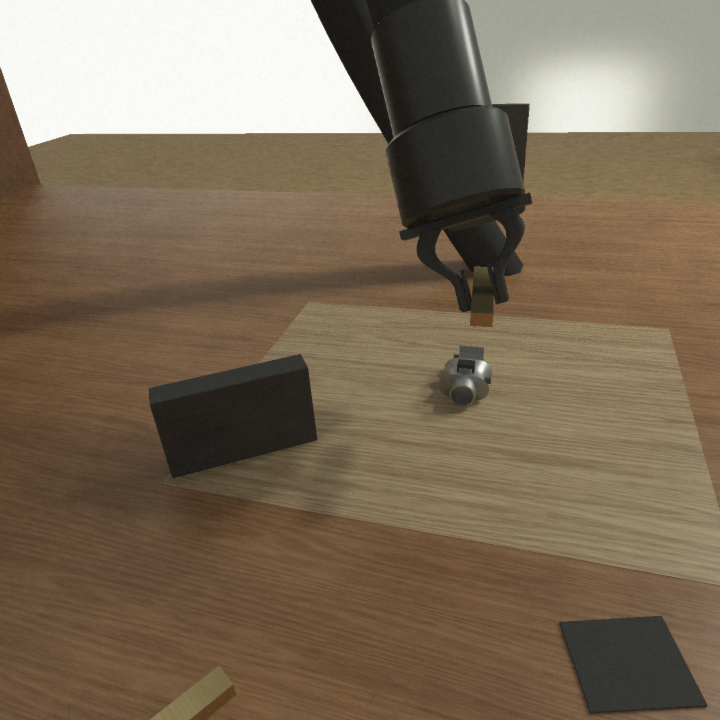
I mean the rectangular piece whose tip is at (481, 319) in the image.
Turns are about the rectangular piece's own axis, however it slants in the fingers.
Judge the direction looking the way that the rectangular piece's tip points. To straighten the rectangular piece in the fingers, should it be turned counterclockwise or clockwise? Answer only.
Clockwise
